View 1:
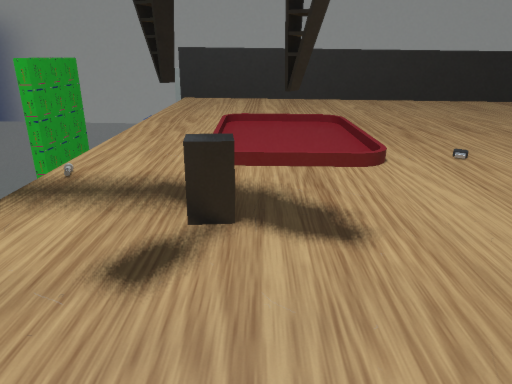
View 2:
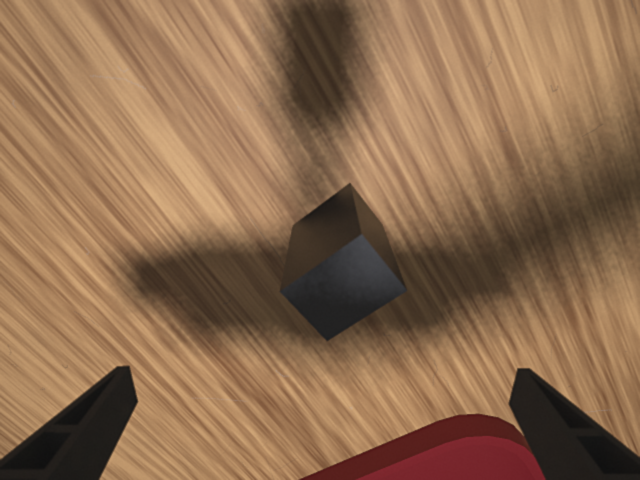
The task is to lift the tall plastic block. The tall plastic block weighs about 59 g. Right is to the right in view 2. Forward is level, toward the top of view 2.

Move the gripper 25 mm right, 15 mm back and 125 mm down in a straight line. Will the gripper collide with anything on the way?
Yes.
